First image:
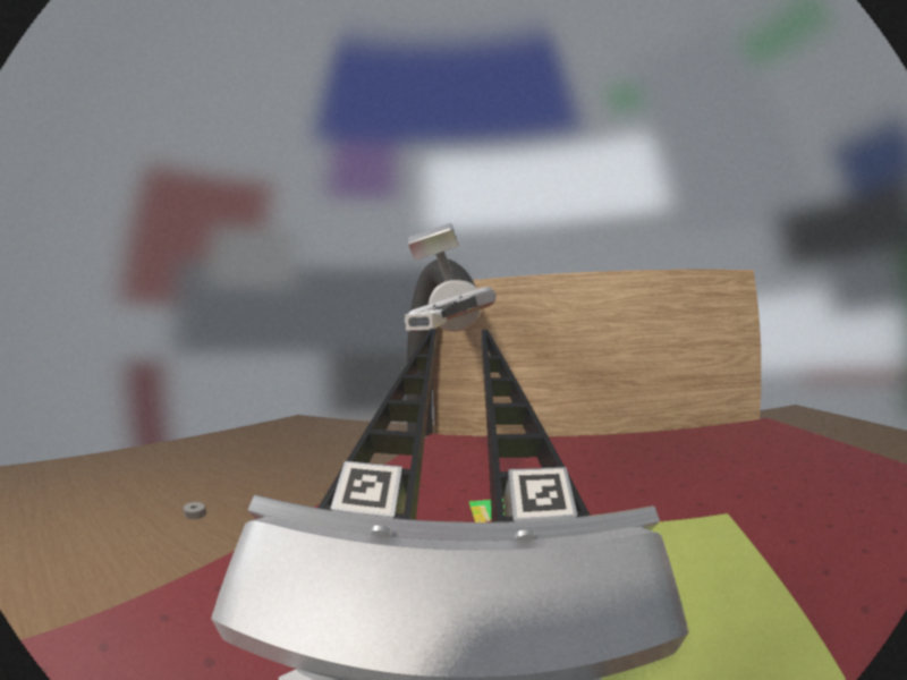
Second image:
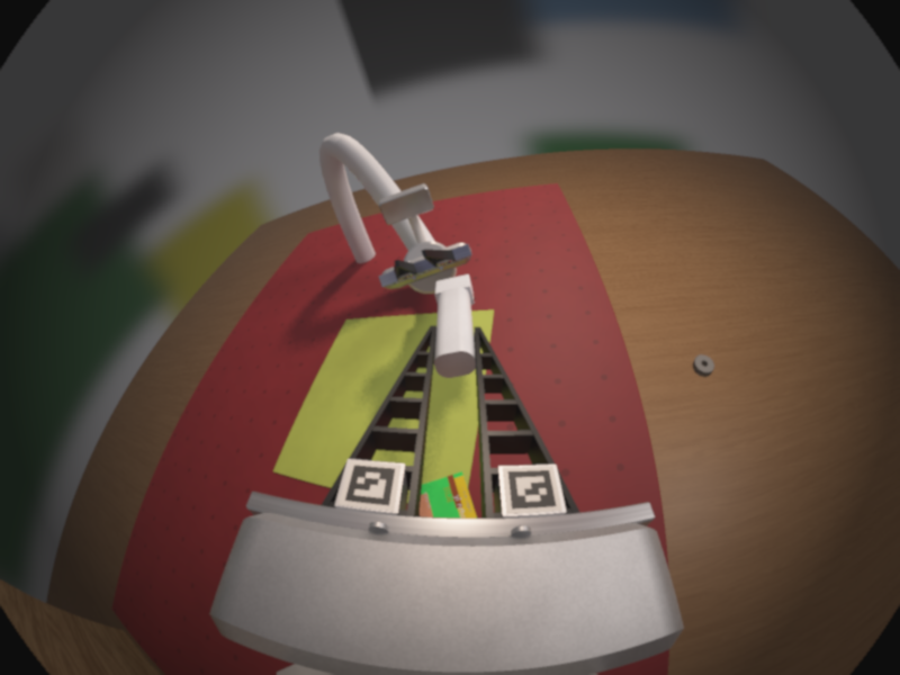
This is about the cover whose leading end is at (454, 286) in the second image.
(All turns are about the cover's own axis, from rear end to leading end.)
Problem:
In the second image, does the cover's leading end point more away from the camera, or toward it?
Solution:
away
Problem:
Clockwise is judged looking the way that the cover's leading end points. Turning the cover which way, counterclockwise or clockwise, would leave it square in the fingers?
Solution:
clockwise
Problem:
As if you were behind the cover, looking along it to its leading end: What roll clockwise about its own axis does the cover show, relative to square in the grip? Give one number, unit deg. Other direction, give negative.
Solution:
-15
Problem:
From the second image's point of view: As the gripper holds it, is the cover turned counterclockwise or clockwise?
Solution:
counterclockwise
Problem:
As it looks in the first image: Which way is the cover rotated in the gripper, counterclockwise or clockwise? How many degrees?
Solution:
15° clockwise
